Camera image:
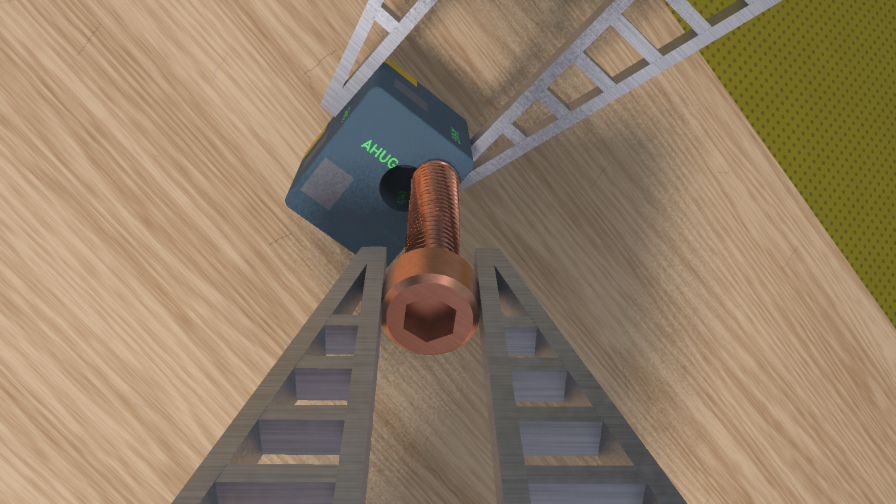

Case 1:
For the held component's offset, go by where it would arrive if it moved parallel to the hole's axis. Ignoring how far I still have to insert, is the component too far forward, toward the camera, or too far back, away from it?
It's too far forward.
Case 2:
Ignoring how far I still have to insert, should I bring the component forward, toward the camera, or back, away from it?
I should bring it back.
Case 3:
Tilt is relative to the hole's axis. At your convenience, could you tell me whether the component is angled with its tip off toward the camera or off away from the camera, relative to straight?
Toward
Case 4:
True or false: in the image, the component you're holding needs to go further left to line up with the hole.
True
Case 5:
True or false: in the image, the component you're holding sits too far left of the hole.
False
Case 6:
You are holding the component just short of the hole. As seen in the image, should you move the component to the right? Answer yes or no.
No
